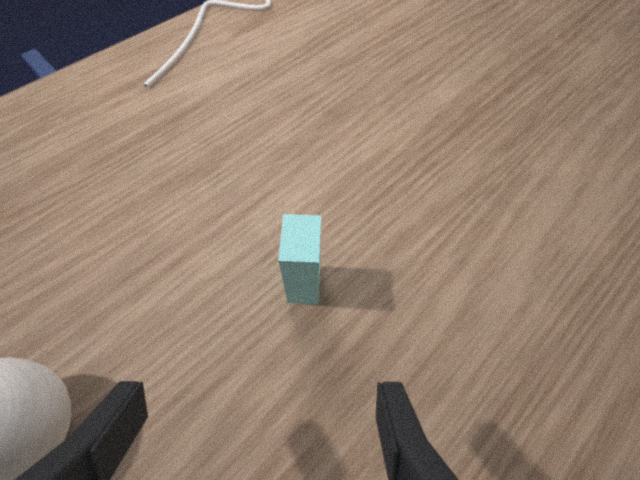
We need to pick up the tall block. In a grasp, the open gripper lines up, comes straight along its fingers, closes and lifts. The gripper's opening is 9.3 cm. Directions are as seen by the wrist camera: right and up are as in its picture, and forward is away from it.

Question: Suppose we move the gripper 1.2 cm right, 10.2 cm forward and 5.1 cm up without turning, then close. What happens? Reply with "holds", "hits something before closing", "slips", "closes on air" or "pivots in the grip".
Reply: holds

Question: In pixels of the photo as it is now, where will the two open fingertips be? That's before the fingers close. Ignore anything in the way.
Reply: [235, 259] and [370, 260]

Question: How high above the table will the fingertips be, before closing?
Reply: 2.5 cm

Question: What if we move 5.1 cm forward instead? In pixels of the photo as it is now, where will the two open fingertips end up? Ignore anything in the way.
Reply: [191, 357] and [361, 357]

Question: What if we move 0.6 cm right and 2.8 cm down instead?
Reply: [161, 469] and [391, 469]
